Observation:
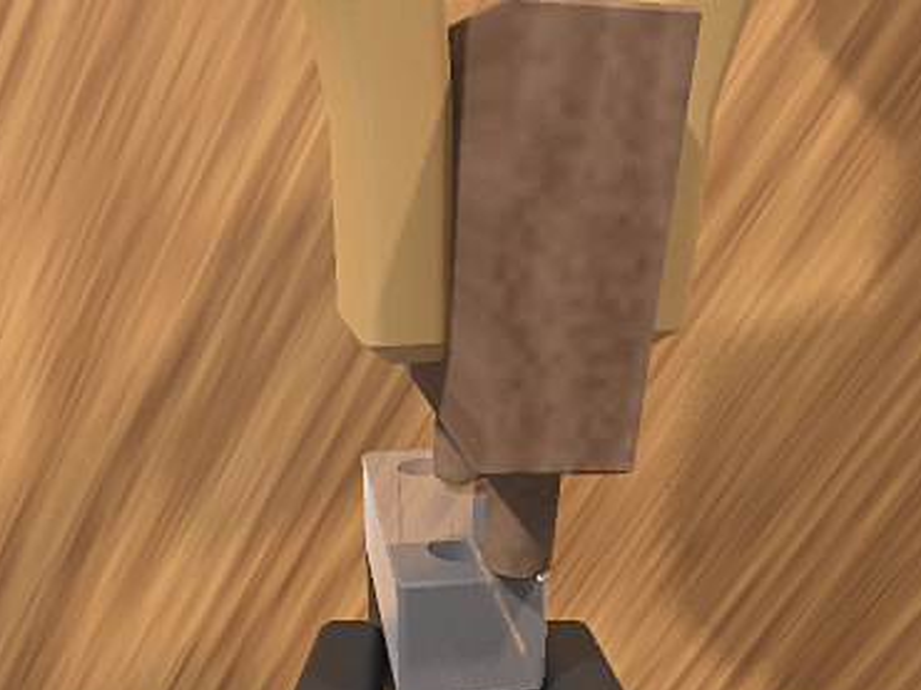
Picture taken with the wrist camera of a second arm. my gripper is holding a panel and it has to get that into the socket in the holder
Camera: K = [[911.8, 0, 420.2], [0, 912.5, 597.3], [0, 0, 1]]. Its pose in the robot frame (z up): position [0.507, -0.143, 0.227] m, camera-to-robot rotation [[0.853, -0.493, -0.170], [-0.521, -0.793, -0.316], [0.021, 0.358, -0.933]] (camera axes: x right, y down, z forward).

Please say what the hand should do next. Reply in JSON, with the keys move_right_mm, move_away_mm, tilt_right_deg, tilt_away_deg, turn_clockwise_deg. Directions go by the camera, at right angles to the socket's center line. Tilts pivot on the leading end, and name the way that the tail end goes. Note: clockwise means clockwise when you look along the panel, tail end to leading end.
{"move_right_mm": -4.3, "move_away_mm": 7.1, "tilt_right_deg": -3, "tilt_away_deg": 0, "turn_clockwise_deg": 2}
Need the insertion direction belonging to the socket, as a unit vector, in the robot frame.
[-0.51, -0.85, -0.11]
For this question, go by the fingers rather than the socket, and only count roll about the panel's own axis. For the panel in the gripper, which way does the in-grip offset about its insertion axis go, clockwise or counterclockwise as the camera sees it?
clockwise
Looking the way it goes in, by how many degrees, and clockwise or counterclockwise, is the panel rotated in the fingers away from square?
It's rotated 3° clockwise away from square.
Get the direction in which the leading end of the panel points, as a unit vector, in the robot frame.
[-0.55, -0.83, -0.10]
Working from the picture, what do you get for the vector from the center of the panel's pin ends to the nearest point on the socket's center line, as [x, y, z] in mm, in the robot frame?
[-2.9, 2.6, -7.3]
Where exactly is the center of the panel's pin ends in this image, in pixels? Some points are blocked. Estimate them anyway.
[484, 518]
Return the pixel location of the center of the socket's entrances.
[441, 502]
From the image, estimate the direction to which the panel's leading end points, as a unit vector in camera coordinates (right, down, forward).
[-0.04, 0.89, 0.45]
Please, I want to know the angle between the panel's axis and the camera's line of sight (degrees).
68°
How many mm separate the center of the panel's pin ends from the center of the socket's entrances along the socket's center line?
1.2 mm
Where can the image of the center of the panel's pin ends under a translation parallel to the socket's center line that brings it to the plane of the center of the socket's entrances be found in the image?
[484, 529]
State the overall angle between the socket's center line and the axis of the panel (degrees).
3°
